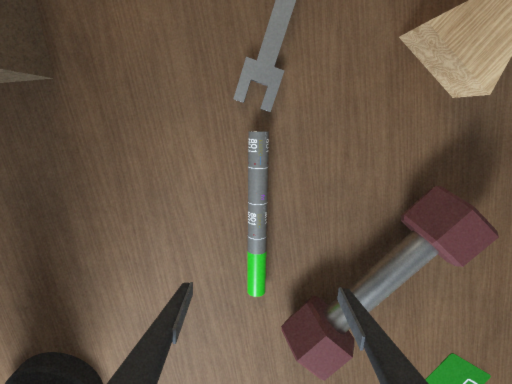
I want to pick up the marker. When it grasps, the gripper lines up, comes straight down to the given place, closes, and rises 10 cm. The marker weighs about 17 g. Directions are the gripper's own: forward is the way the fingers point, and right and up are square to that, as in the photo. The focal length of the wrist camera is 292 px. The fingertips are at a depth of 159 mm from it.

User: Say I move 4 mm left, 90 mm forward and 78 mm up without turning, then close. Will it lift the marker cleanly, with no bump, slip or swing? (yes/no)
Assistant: yes

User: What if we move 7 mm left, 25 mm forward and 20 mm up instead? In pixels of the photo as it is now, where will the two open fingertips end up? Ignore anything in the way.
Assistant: (189, 234) and (318, 239)

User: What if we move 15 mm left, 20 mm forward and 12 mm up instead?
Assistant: (174, 249) and (306, 254)
